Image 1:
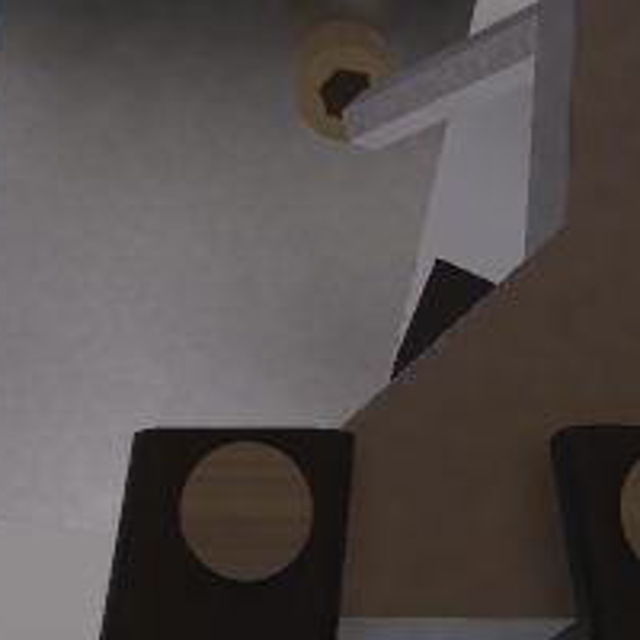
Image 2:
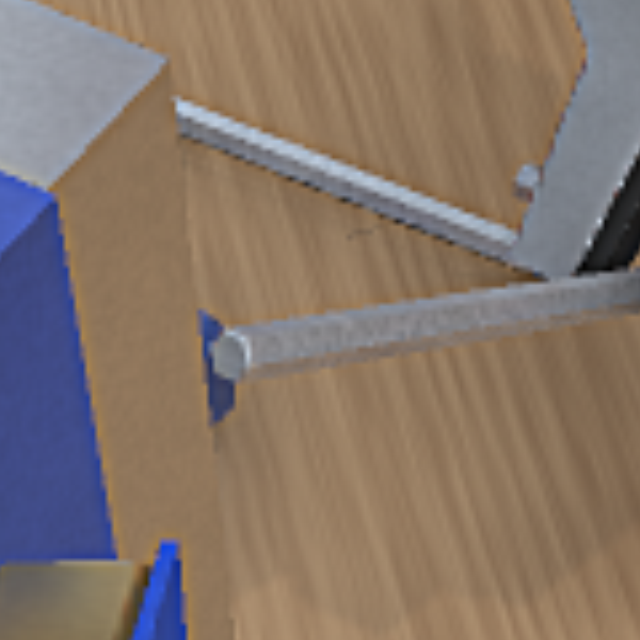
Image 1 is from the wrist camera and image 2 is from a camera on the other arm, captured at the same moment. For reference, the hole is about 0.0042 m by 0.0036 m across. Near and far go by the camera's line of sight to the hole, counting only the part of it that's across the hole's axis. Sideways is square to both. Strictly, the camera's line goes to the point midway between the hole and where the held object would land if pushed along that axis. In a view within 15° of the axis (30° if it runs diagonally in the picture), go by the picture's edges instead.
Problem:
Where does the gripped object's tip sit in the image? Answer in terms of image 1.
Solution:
[366, 121]
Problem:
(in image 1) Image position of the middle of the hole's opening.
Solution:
[347, 94]
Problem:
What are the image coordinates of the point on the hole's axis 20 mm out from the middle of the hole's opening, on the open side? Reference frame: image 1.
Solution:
[364, 214]
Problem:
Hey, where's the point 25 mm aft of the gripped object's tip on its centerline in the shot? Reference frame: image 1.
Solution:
[520, 48]
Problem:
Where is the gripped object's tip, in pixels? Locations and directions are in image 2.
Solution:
[228, 356]
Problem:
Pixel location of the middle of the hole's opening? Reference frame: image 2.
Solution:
[160, 412]
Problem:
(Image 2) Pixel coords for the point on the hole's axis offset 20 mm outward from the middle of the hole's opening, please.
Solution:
[319, 222]
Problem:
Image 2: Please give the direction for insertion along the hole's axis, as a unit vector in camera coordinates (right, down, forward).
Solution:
[-0.48, 0.69, -0.54]
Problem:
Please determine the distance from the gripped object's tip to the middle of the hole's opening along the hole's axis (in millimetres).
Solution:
7.0 mm
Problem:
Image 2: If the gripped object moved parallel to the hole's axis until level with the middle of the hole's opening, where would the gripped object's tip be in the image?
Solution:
[171, 425]
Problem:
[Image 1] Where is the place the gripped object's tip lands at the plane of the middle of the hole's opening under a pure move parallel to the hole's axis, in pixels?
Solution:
[360, 83]
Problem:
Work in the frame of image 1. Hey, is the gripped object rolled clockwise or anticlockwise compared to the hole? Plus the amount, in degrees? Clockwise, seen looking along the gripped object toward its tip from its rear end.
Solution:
Clockwise, 8 deg
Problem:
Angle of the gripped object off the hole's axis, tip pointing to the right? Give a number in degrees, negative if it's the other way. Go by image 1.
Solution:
-22
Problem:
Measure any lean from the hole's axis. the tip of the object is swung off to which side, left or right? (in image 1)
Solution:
left
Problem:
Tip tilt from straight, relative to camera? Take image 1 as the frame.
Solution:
29° away from the camera.
